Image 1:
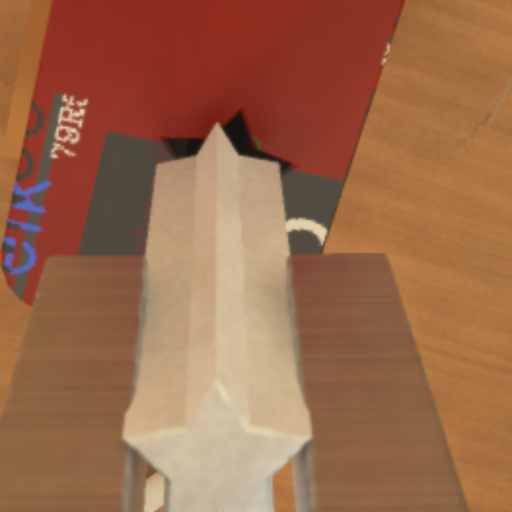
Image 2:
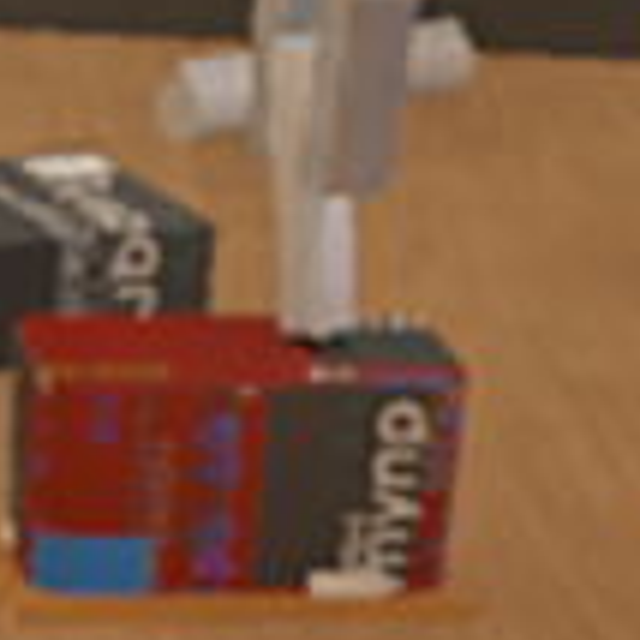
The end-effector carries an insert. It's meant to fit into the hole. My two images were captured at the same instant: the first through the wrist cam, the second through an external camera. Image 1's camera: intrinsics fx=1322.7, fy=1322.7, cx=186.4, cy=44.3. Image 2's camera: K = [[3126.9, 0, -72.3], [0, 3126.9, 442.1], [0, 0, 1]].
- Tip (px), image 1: (217, 180)
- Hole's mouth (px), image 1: (224, 171)
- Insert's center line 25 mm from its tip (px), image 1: (217, 291)
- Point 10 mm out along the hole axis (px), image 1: (225, 223)
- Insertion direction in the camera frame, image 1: [0.01, -0.42, 0.91]
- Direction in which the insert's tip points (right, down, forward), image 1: [0.02, -0.27, 0.96]
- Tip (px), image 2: (316, 325)
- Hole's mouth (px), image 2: (316, 339)
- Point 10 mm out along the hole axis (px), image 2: (321, 284)
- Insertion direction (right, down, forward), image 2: [-0.05, 0.93, 0.37]
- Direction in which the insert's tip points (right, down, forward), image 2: [0.09, 0.90, 0.43]
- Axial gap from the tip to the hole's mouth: 2.9 mm
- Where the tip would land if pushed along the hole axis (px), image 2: (315, 341)
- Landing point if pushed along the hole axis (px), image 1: (217, 166)

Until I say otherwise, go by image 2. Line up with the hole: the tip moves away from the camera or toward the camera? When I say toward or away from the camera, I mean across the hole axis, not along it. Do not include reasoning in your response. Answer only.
Away

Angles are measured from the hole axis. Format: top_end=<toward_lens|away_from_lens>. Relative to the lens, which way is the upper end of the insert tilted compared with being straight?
top_end=toward_lens

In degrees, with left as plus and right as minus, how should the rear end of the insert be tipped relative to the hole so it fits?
-8°

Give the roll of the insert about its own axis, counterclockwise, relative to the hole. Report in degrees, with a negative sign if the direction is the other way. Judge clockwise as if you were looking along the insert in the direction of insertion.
+14

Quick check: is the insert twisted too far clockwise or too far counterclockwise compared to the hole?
counterclockwise
